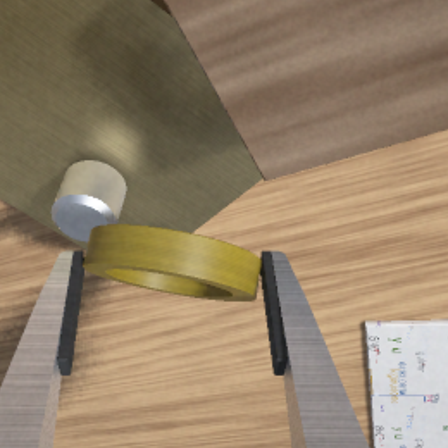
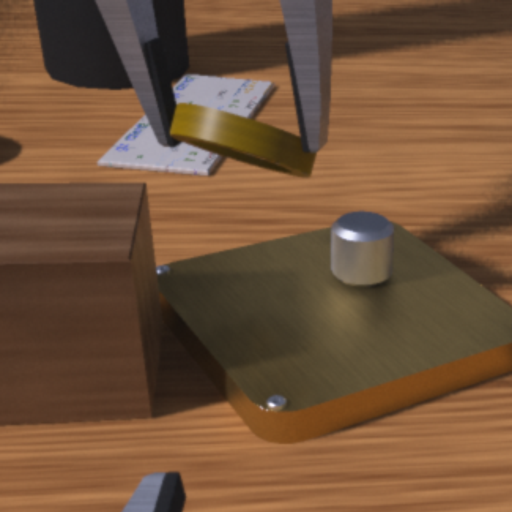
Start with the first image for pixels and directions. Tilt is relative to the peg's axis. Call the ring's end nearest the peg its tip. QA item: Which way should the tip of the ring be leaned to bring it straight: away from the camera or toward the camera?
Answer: The tip should be leaned 31° away from the camera.
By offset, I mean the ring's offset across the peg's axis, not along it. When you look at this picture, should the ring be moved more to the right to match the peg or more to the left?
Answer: left
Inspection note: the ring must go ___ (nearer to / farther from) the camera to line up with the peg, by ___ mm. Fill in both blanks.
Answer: Farther from, 28 mm
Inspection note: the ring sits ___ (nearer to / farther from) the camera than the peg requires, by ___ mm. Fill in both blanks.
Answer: Nearer to, 28 mm
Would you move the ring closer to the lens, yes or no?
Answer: No
